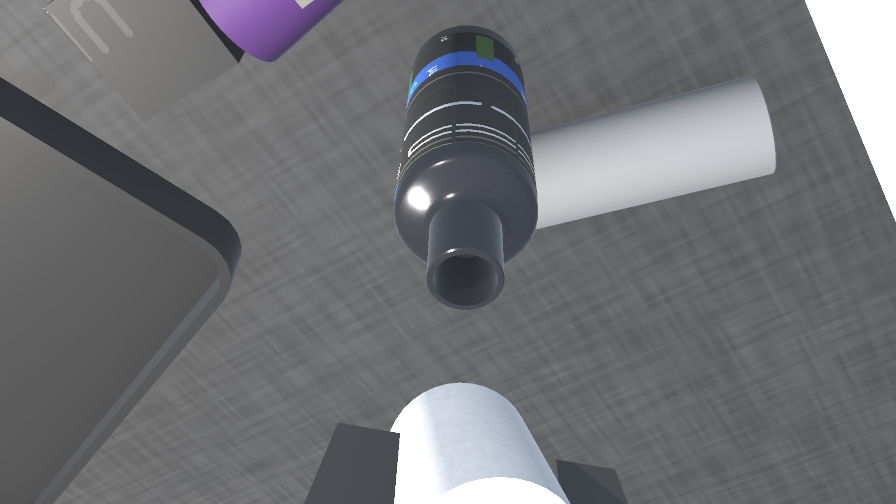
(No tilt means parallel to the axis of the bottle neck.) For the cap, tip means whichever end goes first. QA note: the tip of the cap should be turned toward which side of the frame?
Right

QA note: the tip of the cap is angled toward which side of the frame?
Left

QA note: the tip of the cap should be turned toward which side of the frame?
Right

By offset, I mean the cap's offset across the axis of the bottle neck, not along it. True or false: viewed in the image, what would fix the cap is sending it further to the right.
True

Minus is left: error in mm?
-1 mm

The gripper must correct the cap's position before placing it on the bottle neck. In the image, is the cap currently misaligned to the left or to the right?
To the left

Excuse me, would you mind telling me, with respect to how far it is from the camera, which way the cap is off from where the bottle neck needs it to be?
Too far from the camera

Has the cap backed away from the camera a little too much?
Yes

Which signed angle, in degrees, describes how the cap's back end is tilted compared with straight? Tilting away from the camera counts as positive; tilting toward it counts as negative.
-26.6°

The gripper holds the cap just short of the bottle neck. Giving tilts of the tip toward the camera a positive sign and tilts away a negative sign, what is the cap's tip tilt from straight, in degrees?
-26.6°
